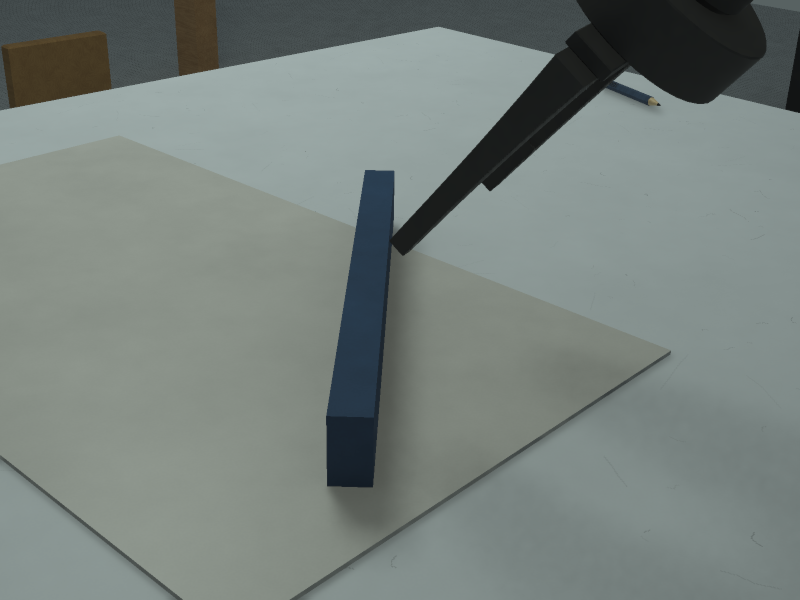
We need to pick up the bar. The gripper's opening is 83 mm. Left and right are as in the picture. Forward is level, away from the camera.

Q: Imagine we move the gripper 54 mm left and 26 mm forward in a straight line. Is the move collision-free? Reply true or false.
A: true
